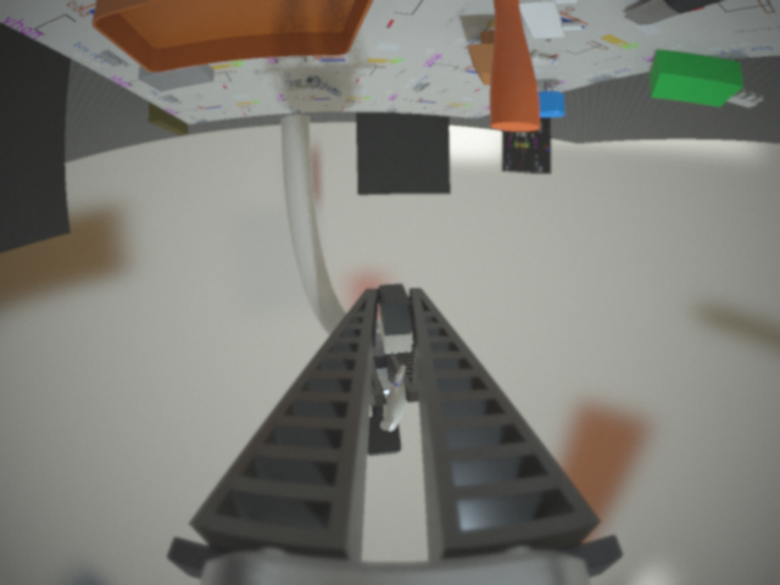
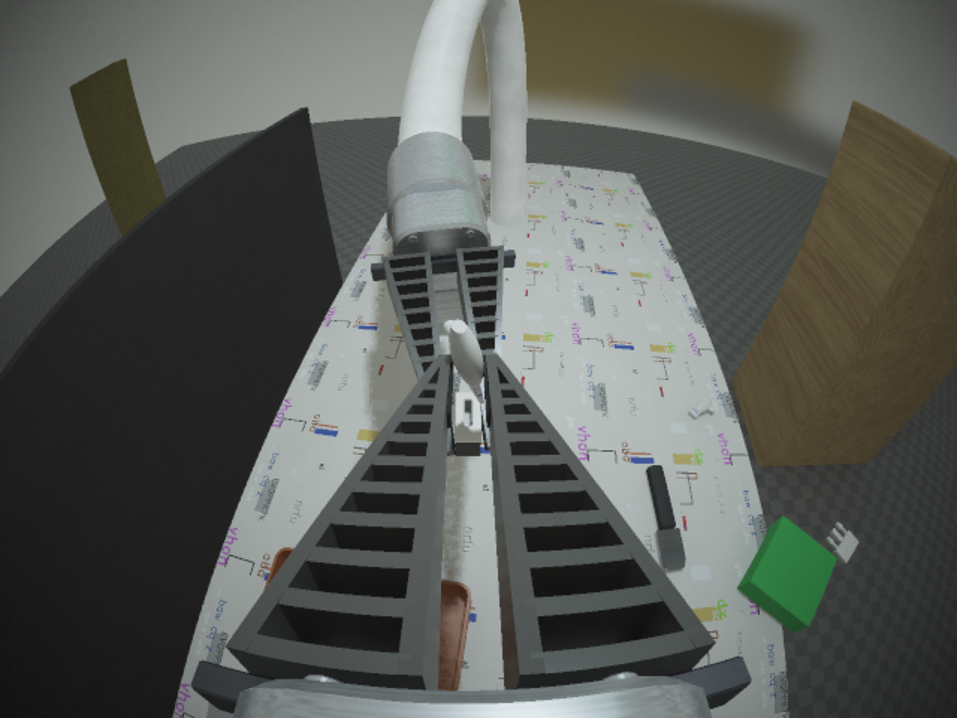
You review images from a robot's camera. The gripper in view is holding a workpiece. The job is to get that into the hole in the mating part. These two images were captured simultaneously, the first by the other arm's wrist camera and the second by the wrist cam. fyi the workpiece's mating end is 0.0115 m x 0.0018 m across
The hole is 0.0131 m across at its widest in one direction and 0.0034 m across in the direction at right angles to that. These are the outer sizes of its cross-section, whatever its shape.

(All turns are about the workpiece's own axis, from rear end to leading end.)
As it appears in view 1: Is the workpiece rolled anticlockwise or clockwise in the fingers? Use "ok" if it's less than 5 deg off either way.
Clockwise

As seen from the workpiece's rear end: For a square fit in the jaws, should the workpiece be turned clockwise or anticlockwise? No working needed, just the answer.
Clockwise
